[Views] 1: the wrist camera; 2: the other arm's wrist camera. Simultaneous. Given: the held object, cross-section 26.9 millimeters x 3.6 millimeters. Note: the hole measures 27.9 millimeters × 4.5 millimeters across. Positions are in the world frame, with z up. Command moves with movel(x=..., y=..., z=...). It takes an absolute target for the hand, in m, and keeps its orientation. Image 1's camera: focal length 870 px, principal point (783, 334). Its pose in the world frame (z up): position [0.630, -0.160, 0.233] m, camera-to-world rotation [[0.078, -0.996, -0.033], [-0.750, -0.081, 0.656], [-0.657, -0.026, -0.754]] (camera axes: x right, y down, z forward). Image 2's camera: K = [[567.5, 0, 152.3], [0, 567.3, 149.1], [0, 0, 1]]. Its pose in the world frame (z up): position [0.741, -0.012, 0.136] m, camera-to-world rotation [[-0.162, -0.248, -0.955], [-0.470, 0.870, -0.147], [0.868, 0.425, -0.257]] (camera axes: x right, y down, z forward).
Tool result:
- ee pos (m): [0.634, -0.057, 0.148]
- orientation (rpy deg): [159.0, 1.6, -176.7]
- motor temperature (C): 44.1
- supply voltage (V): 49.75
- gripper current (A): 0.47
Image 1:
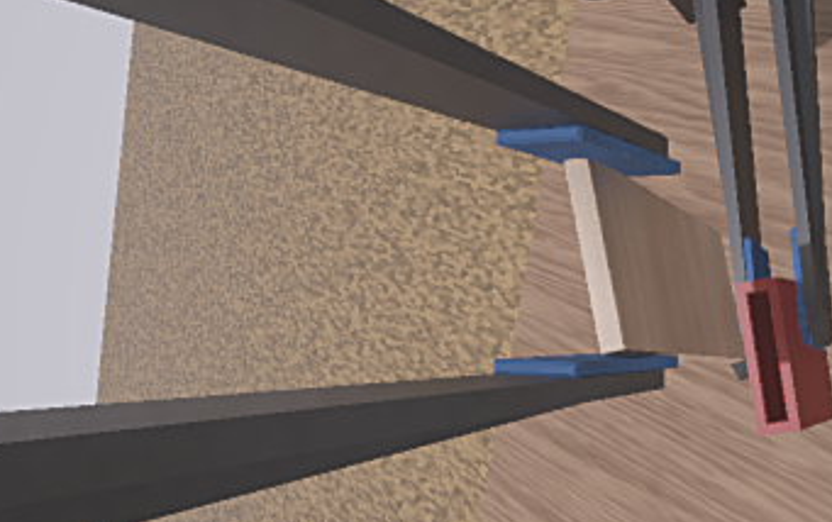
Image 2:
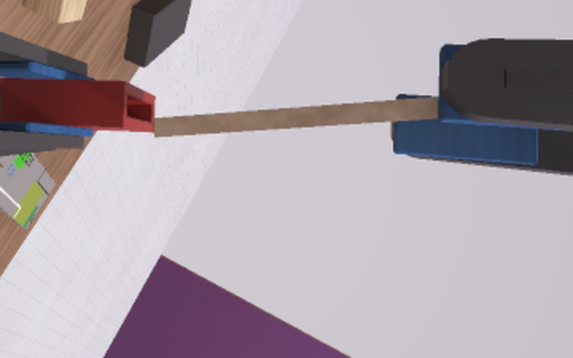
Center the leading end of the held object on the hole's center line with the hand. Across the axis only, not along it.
movel(x=0.622, y=-0.064, z=0.145)
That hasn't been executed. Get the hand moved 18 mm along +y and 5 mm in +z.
movel(x=0.634, y=-0.039, z=0.153)
